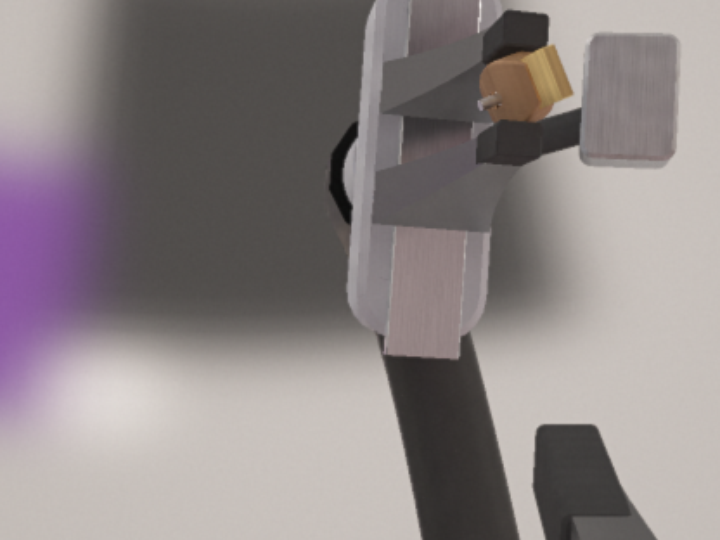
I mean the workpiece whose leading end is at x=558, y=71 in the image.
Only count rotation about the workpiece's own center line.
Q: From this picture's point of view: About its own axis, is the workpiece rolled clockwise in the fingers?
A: No
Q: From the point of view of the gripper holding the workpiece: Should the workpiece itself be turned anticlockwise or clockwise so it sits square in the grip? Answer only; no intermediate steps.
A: Anticlockwise
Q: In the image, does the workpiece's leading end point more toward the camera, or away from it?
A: Toward
